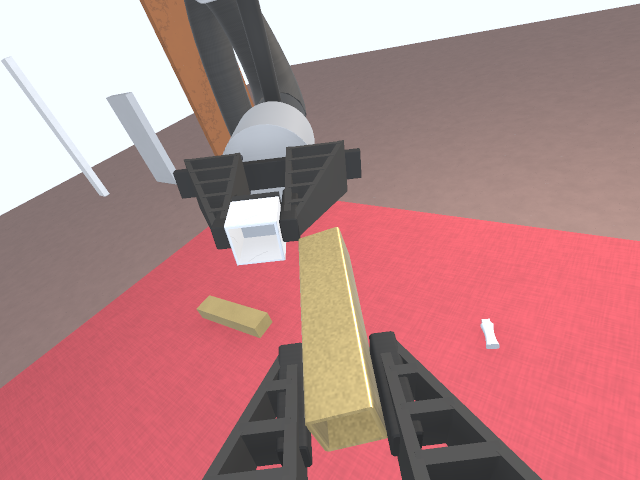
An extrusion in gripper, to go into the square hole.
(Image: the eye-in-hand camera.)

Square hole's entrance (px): [255, 244]
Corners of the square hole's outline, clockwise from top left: [227, 229], [273, 224], [282, 258], [239, 263]
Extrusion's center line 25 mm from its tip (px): [329, 285]
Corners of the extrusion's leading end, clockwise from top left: [297, 239], [338, 226], [350, 257], [311, 269]
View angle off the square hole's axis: 40°
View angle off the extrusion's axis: 38°
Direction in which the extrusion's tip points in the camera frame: [-0.07, -0.60, 0.80]
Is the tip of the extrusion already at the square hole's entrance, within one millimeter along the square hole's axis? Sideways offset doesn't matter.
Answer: Yes
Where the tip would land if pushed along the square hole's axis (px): [324, 247]
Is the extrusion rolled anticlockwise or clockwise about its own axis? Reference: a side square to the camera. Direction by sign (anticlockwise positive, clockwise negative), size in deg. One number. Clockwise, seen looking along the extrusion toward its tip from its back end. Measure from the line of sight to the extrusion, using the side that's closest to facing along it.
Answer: 13
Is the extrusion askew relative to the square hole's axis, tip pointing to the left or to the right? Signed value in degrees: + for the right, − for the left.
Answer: -1
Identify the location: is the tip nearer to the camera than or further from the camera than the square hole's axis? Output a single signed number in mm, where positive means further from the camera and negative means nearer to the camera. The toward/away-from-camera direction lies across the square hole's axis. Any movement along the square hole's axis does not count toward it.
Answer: 0.6
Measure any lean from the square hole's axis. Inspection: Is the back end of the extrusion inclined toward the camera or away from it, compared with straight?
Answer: The back end is inclined 2° toward the camera.
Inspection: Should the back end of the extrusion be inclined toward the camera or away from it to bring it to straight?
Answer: The back end should be inclined 2° away from the camera.
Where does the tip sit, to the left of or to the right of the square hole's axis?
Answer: Right
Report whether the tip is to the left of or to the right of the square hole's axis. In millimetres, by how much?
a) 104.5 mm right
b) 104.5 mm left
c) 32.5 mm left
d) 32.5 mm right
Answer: d
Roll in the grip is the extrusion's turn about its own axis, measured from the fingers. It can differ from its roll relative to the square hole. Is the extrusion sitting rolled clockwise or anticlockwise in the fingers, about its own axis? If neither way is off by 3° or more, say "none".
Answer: Anticlockwise
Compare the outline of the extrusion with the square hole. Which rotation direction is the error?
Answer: Counterclockwise
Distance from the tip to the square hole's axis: 32.5 mm
